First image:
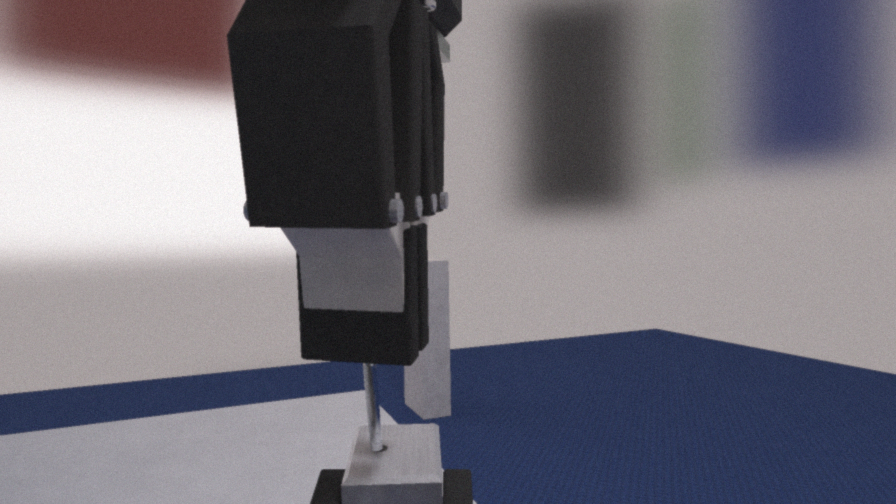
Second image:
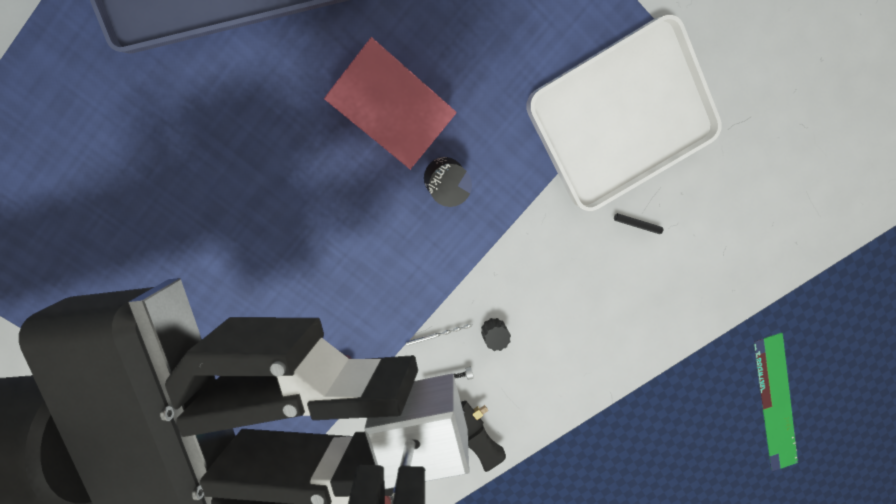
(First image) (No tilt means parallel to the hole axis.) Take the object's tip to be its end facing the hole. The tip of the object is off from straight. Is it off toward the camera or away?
away
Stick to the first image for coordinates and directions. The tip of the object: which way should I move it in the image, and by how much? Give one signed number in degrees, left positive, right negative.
3°
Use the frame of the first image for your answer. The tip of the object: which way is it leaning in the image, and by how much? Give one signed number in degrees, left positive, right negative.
-3°
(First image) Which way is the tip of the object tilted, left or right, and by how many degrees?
Right, 3 degrees
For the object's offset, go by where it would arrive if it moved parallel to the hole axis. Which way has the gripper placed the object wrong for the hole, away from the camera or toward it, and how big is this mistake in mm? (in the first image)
Toward the camera, 1 mm.
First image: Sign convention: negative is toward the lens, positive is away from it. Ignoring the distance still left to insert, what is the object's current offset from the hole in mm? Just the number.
-1
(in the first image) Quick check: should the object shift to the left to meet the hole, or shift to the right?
It should shift to the right.
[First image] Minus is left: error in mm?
-1 mm
